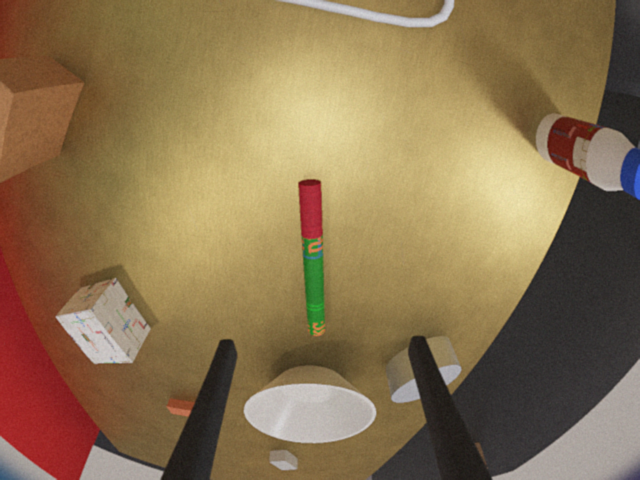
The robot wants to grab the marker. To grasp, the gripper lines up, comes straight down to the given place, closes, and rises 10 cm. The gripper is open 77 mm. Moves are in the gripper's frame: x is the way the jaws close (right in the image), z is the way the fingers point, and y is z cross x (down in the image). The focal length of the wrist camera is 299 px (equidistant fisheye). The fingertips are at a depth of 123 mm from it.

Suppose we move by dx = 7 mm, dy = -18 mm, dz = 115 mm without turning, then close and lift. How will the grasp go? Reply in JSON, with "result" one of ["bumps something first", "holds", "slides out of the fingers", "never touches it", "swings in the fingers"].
{"result": "holds"}

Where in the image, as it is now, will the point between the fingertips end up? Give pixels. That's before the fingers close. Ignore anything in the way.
(330, 206)
